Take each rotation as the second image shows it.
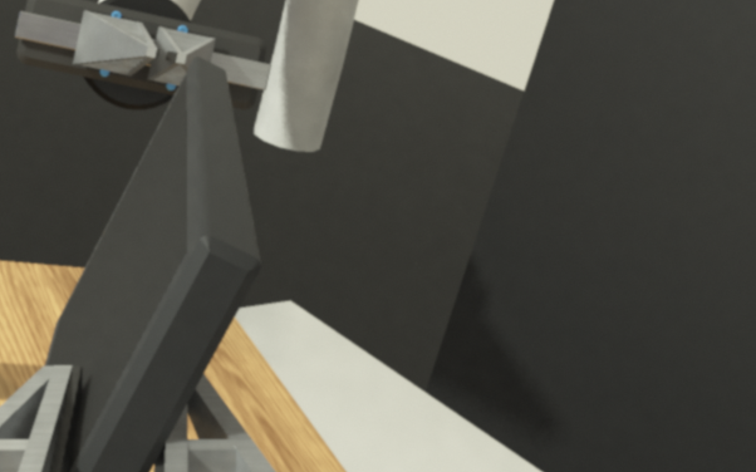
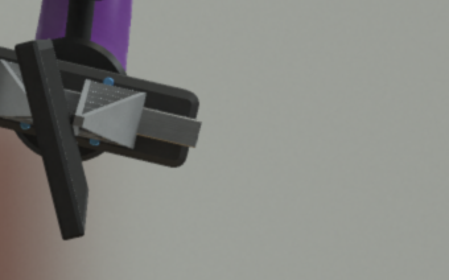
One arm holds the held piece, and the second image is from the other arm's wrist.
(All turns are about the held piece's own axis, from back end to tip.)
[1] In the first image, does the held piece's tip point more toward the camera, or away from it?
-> Away

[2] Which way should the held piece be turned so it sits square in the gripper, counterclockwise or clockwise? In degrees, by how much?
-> 27° clockwise

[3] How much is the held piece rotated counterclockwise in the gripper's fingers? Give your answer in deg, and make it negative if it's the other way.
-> 27
